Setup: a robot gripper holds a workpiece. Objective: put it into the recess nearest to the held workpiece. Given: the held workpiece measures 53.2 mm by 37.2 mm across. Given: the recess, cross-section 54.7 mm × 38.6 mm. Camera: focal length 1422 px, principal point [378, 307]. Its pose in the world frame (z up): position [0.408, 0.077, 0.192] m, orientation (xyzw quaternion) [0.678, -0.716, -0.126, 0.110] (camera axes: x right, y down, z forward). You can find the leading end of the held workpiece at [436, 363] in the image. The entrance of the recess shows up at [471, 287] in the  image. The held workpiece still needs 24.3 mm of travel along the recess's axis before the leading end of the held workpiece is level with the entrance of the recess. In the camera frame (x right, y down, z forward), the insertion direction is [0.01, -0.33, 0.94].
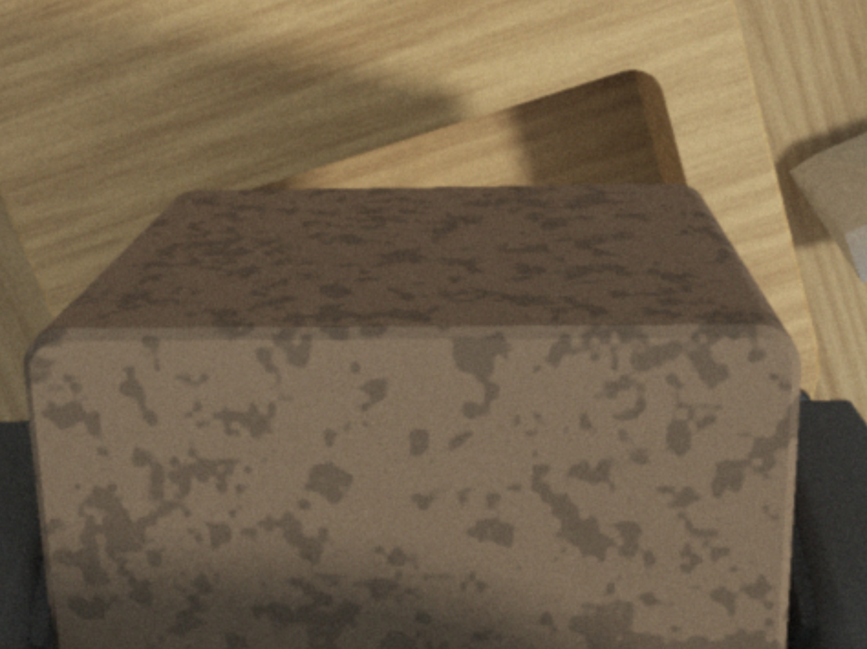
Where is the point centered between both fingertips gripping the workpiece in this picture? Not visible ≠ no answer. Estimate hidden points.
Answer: [416, 444]
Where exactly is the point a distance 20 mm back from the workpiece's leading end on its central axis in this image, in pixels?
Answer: [426, 436]
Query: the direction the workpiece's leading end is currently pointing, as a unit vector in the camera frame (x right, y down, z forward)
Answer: [0.08, -0.29, 0.95]
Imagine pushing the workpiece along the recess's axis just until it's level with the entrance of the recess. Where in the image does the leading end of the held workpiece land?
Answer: [431, 288]
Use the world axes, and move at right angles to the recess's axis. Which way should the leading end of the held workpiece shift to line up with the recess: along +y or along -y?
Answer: -y
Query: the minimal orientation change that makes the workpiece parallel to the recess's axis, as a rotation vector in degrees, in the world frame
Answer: [4, -3, 0]
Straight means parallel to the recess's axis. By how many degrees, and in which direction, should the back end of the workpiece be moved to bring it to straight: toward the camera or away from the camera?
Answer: 2.8°, away from the camera
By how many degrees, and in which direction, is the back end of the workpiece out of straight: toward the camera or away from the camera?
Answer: 2.8°, toward the camera
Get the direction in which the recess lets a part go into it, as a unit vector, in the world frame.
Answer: [0.00, 0.00, -1.00]
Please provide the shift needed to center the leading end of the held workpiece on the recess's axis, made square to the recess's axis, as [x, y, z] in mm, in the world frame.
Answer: [-0.1, -4.7, 0.0]
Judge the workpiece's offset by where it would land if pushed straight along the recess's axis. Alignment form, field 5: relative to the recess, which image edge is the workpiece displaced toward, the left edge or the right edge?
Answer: Left edge
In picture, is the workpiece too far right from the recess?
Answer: No
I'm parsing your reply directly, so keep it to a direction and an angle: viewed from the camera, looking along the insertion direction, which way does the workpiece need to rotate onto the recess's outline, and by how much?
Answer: counterclockwise 16.2°
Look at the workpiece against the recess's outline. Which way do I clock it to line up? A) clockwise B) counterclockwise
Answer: B
